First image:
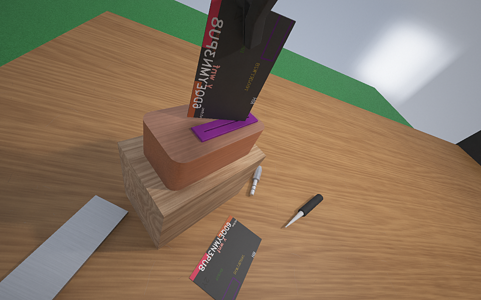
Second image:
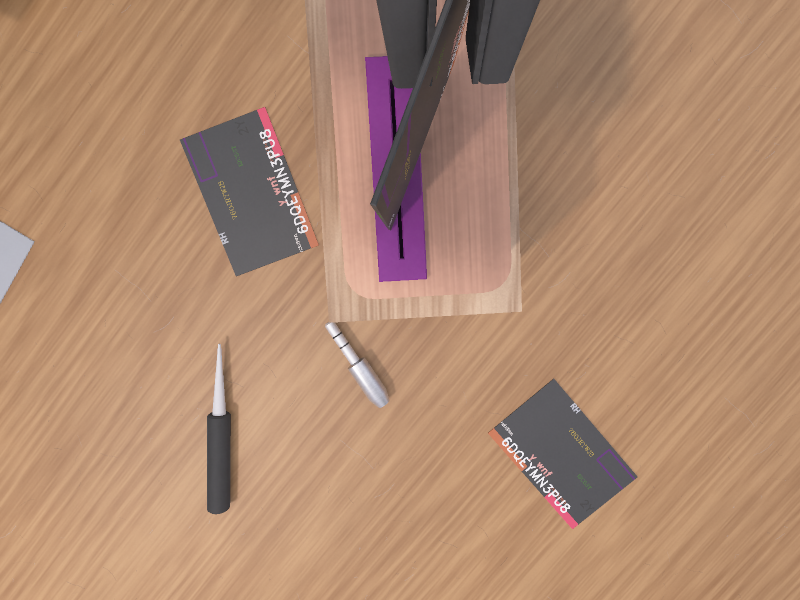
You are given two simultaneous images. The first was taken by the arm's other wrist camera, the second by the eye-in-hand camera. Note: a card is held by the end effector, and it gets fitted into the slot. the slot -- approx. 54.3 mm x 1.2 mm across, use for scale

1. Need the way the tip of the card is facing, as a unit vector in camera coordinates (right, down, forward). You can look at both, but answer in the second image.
[-0.01, -0.11, 0.99]
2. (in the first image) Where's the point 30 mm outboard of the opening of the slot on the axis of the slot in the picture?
[241, 95]
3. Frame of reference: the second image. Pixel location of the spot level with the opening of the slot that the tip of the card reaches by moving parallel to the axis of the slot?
[420, 147]
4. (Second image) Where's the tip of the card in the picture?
[420, 147]
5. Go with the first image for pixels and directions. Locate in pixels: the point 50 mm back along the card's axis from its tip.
[237, 66]
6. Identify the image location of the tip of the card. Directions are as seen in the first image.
[218, 119]
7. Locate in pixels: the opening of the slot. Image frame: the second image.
[396, 170]
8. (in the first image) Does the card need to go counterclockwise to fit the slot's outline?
Yes
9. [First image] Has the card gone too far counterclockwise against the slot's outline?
No
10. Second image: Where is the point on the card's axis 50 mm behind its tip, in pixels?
[430, 96]
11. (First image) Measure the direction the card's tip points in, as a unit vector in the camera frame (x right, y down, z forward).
[-0.36, 0.63, 0.69]
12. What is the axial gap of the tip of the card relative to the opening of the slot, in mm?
0 mm
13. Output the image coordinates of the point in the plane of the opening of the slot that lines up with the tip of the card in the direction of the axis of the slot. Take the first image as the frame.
[218, 119]
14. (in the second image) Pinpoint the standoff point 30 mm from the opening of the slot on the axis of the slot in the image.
[395, 151]
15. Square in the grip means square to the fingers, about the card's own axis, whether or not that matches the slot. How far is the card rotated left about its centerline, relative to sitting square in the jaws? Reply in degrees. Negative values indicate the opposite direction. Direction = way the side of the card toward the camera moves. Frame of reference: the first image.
24.4
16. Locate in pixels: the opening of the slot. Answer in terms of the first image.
[228, 123]
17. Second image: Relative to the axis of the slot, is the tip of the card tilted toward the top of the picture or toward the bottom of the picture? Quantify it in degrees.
0.0°
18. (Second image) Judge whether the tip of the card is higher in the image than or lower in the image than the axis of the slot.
Higher
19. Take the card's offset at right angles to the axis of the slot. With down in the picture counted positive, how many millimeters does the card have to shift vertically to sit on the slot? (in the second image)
7 mm
